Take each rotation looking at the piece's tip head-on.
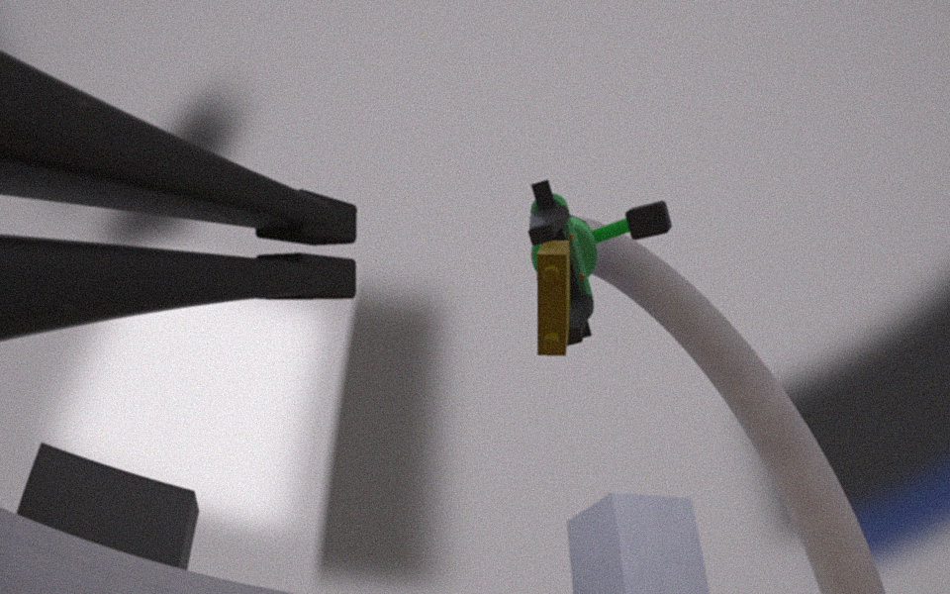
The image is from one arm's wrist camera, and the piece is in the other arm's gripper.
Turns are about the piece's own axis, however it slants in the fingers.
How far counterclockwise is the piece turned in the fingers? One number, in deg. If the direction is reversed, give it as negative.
-15
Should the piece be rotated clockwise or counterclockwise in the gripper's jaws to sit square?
Counterclockwise
